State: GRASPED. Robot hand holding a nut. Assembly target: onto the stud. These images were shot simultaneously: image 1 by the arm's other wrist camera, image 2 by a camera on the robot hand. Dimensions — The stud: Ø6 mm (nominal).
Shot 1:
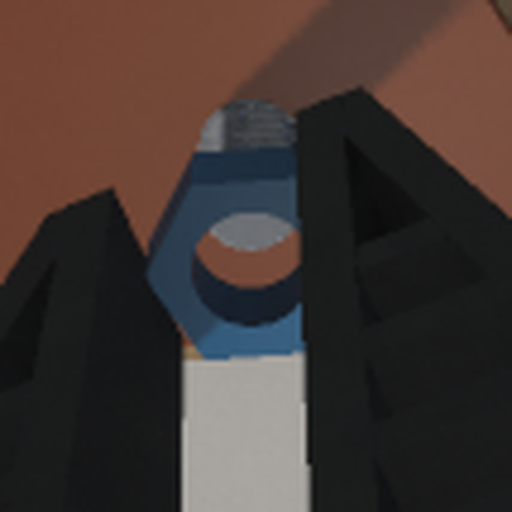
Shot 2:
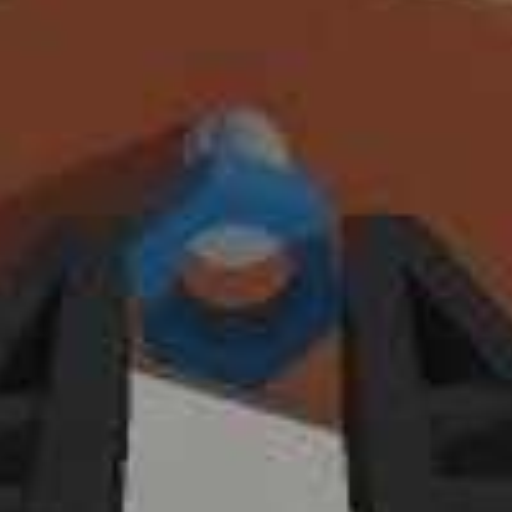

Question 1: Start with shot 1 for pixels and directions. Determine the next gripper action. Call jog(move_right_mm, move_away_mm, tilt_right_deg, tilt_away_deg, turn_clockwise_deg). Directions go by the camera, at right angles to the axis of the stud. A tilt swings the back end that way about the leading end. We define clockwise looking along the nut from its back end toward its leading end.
jog(0.0, 0.0, 0, 0, 0)
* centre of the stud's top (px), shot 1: (251, 202)
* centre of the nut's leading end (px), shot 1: (251, 232)
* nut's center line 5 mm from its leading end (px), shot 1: (252, 269)
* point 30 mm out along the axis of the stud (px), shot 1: (255, 456)
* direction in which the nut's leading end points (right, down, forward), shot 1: [-0.02, -0.16, 0.99]
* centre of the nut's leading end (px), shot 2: (234, 248)
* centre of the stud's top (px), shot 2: (233, 217)
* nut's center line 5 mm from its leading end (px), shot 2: (234, 286)
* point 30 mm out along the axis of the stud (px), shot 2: (236, 478)
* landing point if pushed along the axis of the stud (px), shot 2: (233, 217)
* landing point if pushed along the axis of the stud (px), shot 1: (251, 201)
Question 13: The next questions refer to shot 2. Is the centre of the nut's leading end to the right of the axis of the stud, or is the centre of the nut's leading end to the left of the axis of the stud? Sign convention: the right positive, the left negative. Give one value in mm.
0.0
